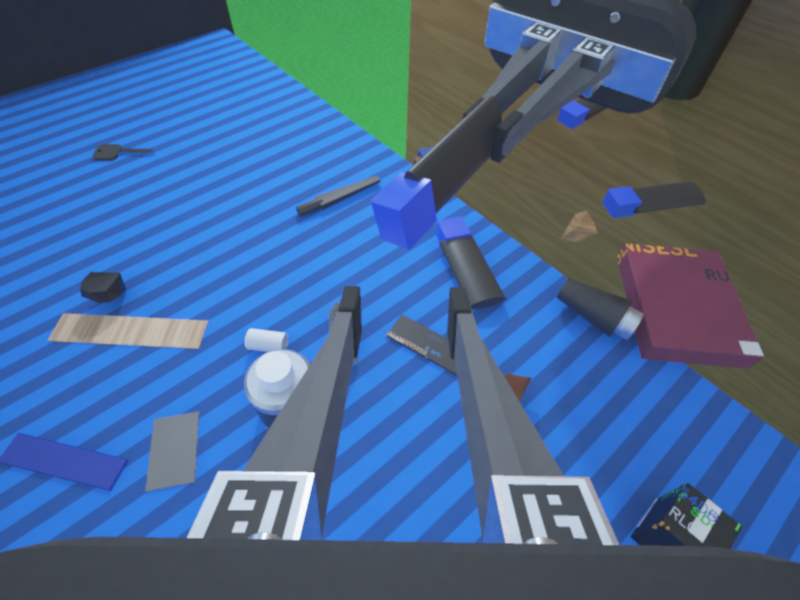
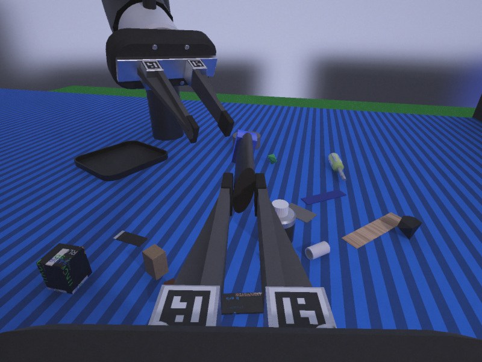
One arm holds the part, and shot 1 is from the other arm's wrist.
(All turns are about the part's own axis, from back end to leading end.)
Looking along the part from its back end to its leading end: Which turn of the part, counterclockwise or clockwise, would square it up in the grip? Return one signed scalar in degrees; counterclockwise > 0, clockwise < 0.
13
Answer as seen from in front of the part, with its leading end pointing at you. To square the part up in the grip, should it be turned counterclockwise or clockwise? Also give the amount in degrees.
Clockwise, 13 degrees
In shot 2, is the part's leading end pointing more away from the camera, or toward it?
Away
